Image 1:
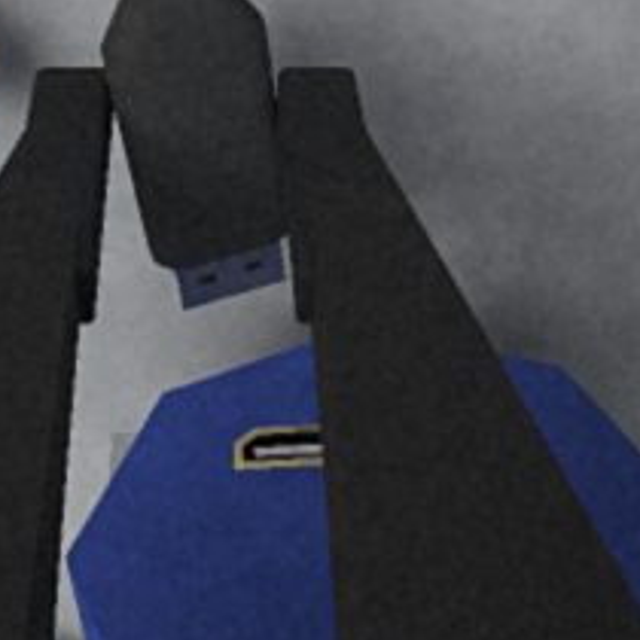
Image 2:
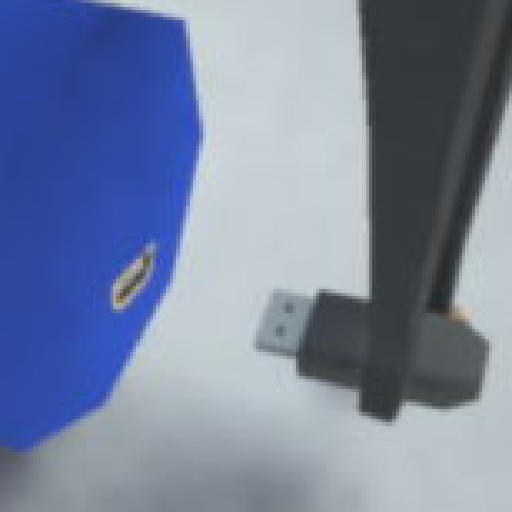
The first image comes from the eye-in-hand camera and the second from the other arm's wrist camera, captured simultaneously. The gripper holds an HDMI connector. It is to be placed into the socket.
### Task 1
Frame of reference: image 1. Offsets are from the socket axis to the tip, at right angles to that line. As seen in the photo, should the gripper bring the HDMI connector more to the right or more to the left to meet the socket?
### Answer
It should bring it more to the right.

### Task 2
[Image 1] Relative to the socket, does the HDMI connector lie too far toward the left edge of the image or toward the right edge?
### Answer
It lies too far toward the left edge.

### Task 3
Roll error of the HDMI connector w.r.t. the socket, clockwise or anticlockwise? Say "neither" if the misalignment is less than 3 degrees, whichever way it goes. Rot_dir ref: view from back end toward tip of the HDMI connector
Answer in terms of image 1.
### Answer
anticlockwise

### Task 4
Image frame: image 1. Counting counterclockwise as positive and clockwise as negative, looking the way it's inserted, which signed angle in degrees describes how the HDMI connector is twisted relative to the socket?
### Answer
14°

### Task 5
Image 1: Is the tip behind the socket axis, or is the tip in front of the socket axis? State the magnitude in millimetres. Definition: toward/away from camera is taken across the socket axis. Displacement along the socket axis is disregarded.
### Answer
6.0 mm behind

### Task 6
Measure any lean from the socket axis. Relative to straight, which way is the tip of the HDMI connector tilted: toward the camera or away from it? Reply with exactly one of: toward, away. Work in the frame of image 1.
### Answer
away

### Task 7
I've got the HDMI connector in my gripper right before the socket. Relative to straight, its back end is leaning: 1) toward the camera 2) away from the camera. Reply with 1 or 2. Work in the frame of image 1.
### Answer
1

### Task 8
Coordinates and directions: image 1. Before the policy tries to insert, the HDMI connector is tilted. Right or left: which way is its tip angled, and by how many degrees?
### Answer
Right, 5 degrees

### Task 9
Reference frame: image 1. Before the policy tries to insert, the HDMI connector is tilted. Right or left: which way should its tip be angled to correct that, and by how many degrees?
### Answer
Left, 5 degrees
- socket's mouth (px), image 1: (294, 445)
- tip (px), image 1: (230, 286)
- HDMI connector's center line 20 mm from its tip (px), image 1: (207, 165)
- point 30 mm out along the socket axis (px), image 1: (291, 285)
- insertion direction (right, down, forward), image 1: [0.06, 0.84, 0.55]
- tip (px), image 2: (263, 321)
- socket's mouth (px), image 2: (133, 279)
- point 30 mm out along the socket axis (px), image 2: (275, 325)
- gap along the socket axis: 25.2 mm
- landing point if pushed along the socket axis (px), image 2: (150, 285)
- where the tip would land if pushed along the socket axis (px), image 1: (238, 417)
